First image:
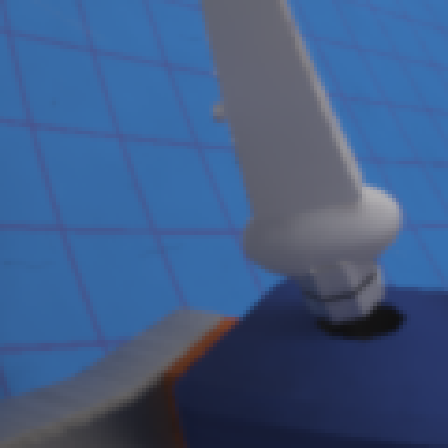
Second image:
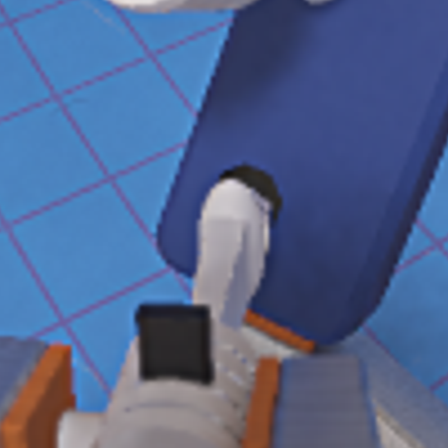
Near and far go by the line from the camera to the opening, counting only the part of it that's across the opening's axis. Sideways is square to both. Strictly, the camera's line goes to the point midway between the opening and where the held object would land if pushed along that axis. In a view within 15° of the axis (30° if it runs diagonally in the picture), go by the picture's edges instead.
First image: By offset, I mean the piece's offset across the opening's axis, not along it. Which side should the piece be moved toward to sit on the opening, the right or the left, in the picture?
right
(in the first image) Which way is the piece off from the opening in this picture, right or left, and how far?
Left, 1.4 mm
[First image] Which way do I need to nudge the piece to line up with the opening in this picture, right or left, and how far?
Right, 1.4 mm
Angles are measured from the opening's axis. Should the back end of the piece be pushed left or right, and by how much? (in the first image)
Right, 12°
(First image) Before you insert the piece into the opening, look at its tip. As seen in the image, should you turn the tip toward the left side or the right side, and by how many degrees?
The left side, 12 degrees
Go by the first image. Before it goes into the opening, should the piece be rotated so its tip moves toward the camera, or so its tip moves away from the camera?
It should be rotated so its tip moves toward the camera.
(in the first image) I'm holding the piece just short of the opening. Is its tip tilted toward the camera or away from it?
Away from the camera.
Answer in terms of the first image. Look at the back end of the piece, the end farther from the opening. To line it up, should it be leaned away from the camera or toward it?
Away
